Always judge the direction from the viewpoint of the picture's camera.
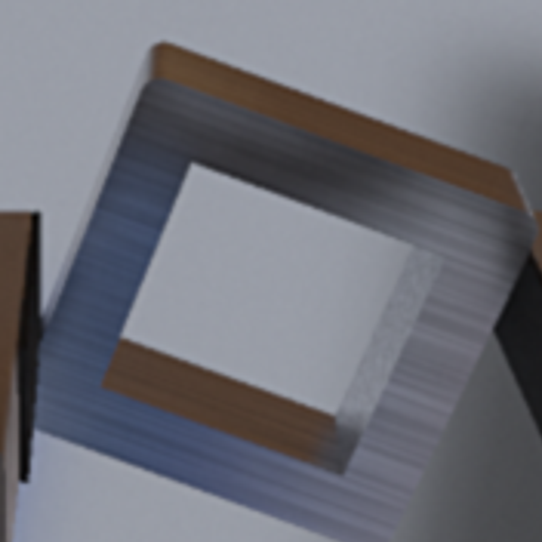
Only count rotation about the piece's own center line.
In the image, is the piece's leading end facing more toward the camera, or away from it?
Away
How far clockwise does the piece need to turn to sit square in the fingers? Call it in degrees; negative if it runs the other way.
-20.0
